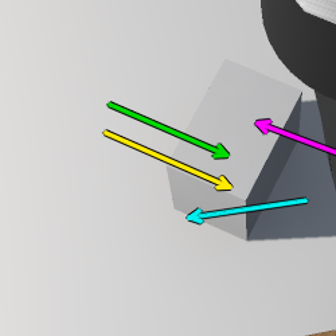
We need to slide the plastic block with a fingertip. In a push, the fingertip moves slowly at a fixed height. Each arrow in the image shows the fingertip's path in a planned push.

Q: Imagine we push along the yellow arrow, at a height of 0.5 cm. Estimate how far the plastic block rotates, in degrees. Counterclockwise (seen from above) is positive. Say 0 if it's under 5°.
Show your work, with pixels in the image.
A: The push goes from (105, 132) to (229, 187).
In the image, it goes mostly right.
The center of mass is at (236, 151). Projected to the push's height, it's at (236, 169).
The push's line passes below the center of mass.
Pushing right, below the center of mass, turns it counterclockwise.
Answer: 37
